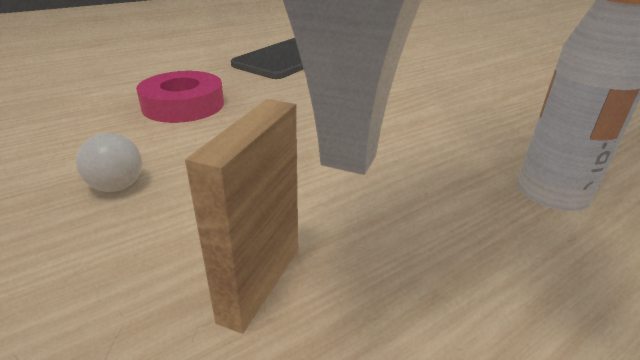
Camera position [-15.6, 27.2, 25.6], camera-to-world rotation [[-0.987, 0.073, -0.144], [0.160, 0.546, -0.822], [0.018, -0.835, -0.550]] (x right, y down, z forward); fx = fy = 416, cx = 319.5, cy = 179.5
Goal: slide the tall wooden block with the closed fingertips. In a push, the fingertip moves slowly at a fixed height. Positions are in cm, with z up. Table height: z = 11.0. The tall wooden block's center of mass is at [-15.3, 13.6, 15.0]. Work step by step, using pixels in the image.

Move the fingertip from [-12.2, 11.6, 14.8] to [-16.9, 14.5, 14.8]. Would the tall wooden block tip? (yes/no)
Center of mass: [255, 215]
Path: [181, 196] to [297, 229]
The push is 3.8 cm up, and the edge of the base is 0.7 cm past the center of mass.
Tipping takes table friction over about 0.2, and most tables have more.
Answer: yes
